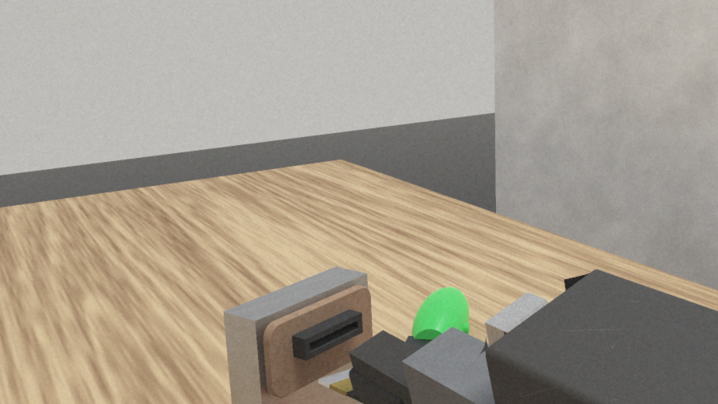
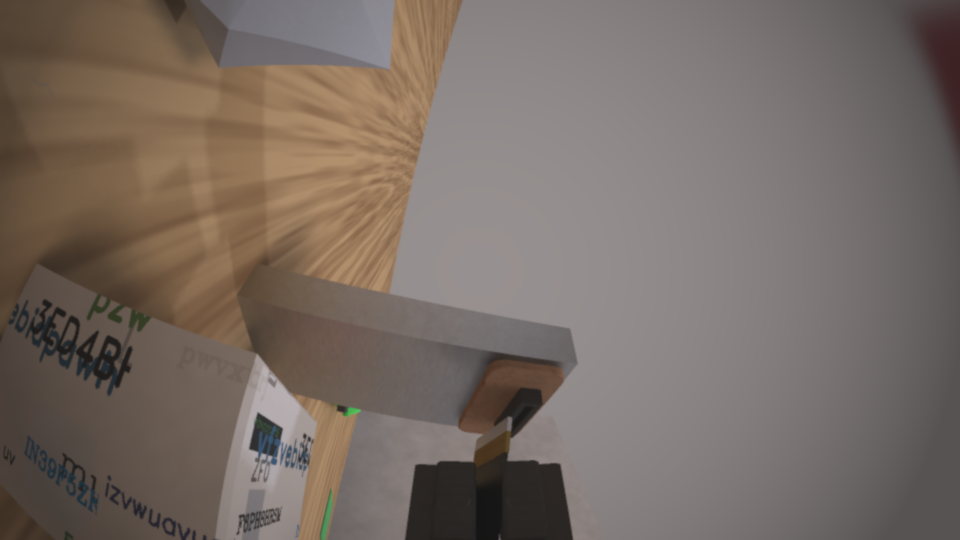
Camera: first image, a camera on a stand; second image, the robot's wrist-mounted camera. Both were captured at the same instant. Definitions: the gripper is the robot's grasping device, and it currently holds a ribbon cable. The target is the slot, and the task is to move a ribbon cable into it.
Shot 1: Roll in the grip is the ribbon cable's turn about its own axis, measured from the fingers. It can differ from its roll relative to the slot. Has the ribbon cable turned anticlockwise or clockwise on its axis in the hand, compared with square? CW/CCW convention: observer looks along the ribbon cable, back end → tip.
Clockwise
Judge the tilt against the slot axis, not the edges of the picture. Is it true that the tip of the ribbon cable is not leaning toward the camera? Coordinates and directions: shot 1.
No
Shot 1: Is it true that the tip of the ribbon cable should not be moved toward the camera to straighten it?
Yes
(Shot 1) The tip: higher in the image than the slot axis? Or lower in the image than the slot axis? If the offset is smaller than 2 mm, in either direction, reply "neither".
Lower
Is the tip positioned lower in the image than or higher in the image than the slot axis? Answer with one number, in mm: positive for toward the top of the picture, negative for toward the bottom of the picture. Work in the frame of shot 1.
-10
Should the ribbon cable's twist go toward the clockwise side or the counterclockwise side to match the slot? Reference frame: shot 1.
counterclockwise
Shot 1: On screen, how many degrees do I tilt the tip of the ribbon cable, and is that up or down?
5°, down
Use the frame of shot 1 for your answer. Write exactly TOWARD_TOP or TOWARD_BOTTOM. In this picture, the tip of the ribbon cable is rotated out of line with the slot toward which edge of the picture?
TOWARD_TOP
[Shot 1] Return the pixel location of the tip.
(340, 373)
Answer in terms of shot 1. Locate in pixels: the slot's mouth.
(334, 335)
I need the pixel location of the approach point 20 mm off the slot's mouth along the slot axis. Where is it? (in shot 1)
(389, 351)
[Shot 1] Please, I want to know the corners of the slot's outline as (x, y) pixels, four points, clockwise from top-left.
(310, 343), (357, 321), (358, 328), (310, 351)
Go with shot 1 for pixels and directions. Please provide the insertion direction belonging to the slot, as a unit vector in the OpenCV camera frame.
[-0.76, -0.12, 0.64]
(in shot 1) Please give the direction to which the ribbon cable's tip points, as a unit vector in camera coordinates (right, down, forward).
[-0.77, -0.23, 0.59]
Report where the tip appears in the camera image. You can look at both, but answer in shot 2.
(493, 429)
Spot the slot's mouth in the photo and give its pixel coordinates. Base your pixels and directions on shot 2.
(516, 422)
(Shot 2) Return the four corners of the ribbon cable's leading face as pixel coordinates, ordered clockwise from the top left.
(476, 439), (508, 416), (512, 417), (479, 440)
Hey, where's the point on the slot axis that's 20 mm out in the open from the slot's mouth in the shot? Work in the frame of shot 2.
(520, 484)
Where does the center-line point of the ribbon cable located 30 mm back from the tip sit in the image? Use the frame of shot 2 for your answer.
(479, 533)
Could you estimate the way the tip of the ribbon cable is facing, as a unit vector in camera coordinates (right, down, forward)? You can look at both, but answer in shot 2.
[0.12, -0.63, 0.77]
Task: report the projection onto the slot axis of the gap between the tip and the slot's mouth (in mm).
5 mm
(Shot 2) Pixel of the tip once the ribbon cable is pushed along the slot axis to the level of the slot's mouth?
(492, 413)
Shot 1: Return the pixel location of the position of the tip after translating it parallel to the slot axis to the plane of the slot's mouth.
(327, 369)
